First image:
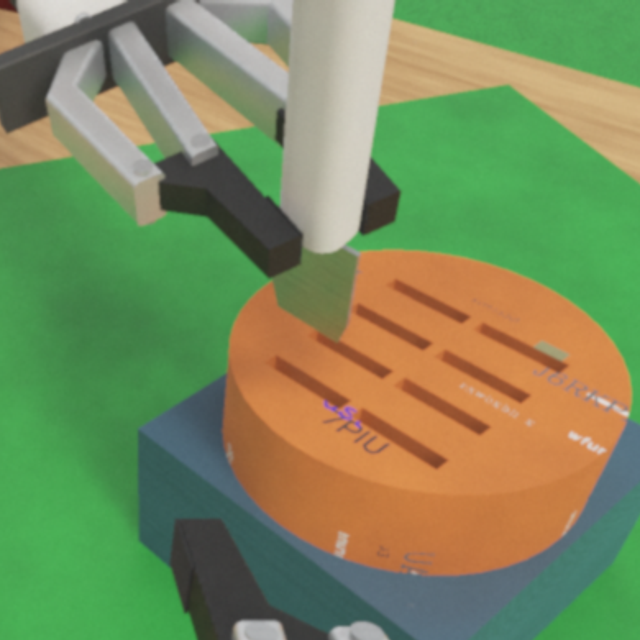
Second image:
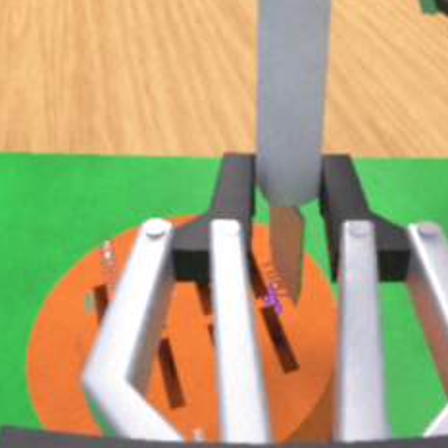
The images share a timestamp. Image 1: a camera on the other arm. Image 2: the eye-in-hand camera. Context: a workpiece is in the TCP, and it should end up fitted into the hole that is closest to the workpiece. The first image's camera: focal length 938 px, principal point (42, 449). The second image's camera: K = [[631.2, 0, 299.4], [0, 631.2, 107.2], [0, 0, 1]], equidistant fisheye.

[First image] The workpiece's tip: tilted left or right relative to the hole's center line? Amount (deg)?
2° right
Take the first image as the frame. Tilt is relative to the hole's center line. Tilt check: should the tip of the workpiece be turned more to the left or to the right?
left
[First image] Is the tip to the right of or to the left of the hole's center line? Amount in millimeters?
2.0 mm left
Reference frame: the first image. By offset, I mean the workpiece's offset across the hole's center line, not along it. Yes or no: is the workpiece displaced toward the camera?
Yes
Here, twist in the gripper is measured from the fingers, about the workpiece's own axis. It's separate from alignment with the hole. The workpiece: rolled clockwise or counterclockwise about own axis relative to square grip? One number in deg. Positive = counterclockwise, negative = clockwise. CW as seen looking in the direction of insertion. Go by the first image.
19
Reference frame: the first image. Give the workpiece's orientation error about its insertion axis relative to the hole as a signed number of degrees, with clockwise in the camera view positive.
-3°
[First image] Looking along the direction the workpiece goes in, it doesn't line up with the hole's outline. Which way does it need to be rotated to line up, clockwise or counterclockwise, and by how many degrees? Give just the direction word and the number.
clockwise 3
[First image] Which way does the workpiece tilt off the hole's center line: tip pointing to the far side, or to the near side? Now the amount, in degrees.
13° to the far side
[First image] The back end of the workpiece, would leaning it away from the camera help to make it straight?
Yes
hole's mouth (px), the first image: (306, 381)
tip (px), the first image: (307, 323)
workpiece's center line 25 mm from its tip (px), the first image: (315, 254)
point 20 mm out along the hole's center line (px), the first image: (316, 323)
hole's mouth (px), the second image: (278, 337)
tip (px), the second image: (283, 285)
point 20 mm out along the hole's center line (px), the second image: (268, 301)
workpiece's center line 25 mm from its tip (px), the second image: (286, 216)
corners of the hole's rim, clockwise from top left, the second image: (258, 308), (273, 303), (300, 369), (284, 374)
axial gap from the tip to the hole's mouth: 23.4 mm
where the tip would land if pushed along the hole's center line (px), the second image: (293, 328)
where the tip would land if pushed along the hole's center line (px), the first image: (297, 392)
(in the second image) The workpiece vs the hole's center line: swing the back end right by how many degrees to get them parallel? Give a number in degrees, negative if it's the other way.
-11
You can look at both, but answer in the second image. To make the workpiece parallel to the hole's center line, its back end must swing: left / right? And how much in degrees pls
11° left
